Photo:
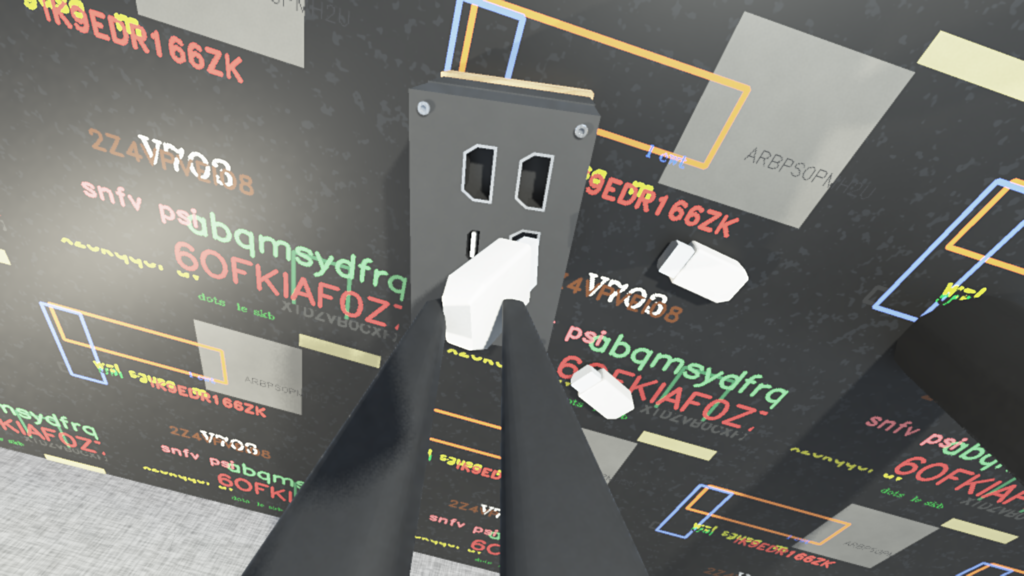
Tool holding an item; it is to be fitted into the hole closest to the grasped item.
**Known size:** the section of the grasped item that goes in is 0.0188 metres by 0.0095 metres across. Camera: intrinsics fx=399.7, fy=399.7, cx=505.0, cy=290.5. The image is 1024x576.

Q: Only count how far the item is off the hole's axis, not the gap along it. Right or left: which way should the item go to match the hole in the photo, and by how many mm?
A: Left, 2.0 mm
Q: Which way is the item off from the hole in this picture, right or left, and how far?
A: Right, 2.0 mm
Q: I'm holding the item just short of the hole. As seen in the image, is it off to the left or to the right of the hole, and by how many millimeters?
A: To the right, 2.0 mm
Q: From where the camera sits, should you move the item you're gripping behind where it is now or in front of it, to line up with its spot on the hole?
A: Behind
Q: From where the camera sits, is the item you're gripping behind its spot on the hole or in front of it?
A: In front
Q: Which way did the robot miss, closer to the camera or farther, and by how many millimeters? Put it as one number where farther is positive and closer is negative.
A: -4.4 mm
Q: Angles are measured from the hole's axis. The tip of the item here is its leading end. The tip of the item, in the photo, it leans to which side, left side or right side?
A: right
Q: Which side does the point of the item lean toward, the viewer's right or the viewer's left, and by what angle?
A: The viewer's right, 22.2°
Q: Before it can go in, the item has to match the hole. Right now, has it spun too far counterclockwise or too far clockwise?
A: counterclockwise
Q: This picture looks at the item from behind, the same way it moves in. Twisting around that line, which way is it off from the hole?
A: Counterclockwise.
